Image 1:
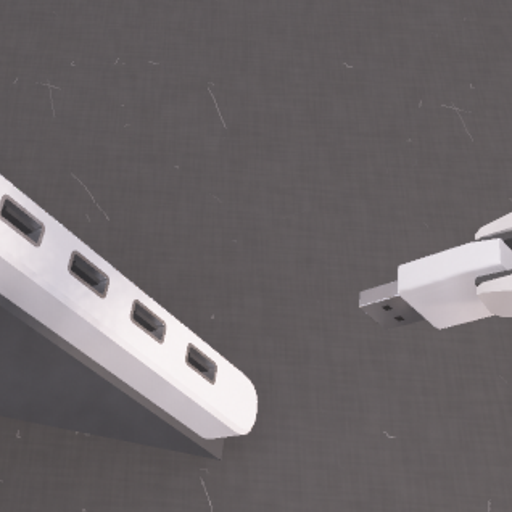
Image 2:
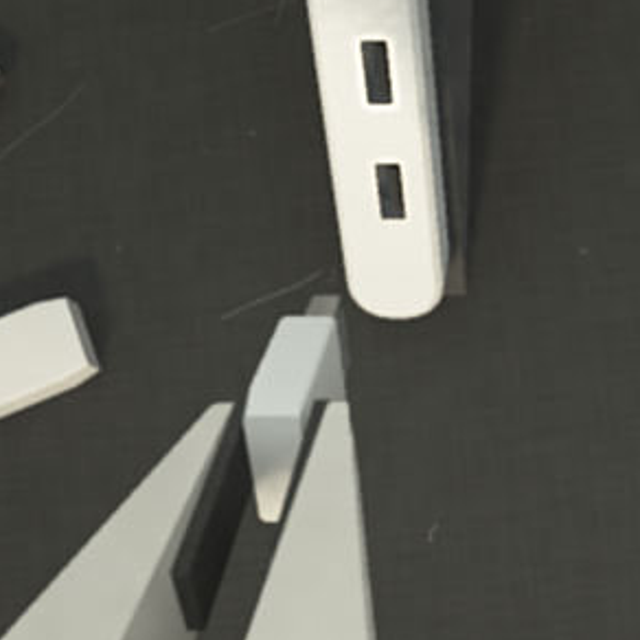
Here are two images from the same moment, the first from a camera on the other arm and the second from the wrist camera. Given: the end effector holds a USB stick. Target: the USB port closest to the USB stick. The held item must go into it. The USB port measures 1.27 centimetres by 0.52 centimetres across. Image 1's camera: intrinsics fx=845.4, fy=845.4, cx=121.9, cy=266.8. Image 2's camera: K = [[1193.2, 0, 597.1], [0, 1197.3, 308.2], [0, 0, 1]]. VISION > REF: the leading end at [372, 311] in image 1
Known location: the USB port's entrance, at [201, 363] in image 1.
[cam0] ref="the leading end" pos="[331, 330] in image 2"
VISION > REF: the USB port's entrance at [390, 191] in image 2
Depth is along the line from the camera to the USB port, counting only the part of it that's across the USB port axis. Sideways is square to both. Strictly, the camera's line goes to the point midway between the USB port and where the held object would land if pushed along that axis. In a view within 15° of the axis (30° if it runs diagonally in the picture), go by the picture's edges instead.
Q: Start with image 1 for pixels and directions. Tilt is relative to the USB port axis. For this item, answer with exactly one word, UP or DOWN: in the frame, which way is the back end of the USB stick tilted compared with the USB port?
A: UP
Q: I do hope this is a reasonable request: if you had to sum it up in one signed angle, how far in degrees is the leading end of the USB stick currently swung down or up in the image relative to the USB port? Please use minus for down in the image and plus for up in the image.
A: -4°
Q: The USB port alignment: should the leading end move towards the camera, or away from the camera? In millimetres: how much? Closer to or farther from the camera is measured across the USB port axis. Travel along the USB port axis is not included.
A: away, 6.3 mm
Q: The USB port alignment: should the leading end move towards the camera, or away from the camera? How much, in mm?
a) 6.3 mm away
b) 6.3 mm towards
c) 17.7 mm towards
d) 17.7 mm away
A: a
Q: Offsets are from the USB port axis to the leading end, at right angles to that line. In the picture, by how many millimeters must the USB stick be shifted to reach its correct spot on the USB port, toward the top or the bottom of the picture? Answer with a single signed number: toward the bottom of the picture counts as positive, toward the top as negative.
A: +4.3 mm
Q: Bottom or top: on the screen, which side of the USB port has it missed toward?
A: top
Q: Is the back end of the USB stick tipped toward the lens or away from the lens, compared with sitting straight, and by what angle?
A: Toward the lens, 4°
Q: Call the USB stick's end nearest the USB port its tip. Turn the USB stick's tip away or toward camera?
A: toward
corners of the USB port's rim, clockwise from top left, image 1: [189, 345], [215, 366], [212, 381], [186, 361]
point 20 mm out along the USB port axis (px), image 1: [259, 352]
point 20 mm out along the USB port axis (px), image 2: [375, 244]
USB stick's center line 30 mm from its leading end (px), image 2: [288, 444]
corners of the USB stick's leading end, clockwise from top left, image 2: [312, 295], [342, 294], [350, 363], [321, 364]
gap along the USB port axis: 57.7 mm
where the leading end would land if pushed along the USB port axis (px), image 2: [385, 156]
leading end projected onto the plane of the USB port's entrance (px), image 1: [185, 351]
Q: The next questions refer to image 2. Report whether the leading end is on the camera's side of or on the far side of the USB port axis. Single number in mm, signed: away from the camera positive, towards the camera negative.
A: -7.1
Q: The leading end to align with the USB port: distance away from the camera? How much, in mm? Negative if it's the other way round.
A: 7.1
